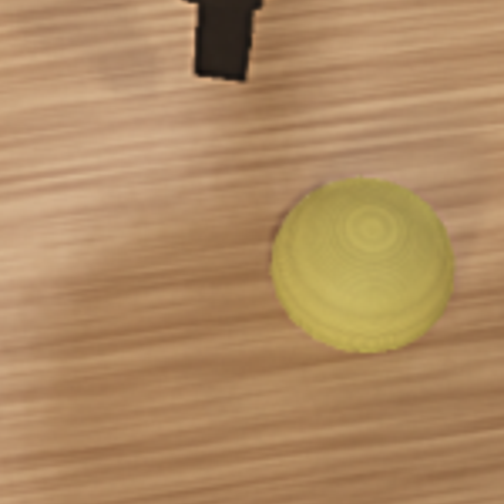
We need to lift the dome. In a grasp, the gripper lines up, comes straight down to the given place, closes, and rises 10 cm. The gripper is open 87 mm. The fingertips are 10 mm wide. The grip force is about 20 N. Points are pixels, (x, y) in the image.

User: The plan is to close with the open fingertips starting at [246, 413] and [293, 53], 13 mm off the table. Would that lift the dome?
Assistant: No
